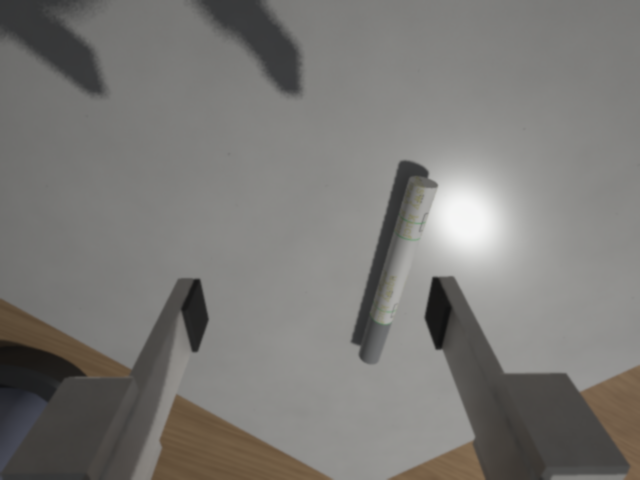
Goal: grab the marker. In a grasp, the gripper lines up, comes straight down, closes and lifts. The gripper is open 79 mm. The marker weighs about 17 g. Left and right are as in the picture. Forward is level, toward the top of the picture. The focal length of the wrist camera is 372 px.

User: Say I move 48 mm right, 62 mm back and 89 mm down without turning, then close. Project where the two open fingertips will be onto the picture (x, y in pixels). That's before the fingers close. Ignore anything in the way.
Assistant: (329, 281) and (451, 280)

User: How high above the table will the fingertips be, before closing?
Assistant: 7 mm

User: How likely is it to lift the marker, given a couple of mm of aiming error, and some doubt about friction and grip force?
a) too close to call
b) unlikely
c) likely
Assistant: c

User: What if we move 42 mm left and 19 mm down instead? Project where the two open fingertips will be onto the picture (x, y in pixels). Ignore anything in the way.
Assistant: (111, 268) and (310, 266)

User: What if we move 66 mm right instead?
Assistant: (391, 297) and (611, 296)

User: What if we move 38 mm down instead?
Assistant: (226, 242) and (405, 240)

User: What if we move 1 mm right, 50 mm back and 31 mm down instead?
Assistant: (238, 334) and (397, 332)

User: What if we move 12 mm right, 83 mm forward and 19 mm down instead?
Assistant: (215, 28) and (495, 27)

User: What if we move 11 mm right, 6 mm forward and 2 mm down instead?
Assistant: (234, 280) and (458, 278)

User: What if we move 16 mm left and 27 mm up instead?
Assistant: (126, 360) and (396, 358)
